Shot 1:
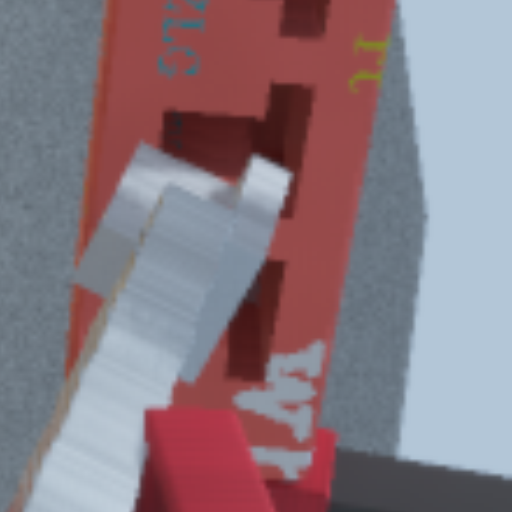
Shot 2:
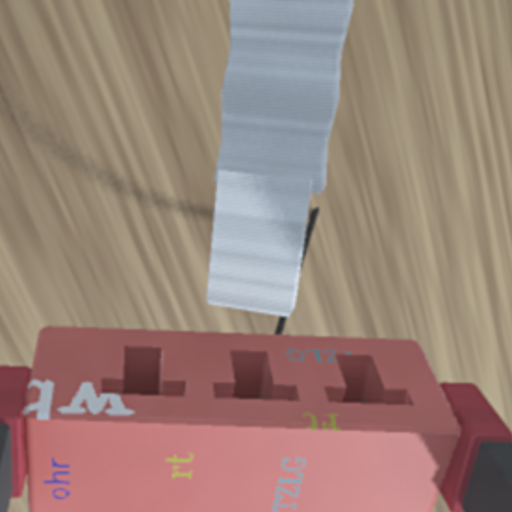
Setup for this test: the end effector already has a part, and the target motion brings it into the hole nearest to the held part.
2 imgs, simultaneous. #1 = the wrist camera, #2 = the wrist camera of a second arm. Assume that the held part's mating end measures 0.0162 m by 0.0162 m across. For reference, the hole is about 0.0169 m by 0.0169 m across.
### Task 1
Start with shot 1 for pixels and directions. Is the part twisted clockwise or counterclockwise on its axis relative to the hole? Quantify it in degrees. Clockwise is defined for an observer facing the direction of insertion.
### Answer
Clockwise, 19°

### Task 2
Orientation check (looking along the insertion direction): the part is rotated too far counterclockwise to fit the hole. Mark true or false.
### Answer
False

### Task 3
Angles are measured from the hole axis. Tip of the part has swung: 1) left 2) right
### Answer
2

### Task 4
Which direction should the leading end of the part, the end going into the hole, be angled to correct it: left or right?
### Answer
left

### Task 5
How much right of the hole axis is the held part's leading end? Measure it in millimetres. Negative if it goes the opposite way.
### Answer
-4.8

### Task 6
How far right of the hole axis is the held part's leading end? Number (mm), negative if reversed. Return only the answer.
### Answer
-4.8

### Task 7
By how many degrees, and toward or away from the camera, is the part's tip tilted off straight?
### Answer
2 degrees, away from the camera.
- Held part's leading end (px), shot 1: (192, 198)
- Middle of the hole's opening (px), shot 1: (231, 147)
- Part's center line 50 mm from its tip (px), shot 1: (113, 390)
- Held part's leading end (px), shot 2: (256, 296)
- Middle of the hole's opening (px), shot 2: (252, 374)
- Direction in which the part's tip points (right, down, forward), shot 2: [-0.04, 0.89, 0.45]
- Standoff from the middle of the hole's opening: 15.6 mm
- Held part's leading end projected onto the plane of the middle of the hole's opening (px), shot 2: (246, 360)
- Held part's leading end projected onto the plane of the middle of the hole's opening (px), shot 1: (190, 149)

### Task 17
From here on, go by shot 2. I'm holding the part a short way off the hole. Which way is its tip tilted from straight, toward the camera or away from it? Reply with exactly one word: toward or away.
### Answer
toward

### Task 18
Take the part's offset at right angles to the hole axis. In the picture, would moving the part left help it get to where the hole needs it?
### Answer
No

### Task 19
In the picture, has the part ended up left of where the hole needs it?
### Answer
Yes
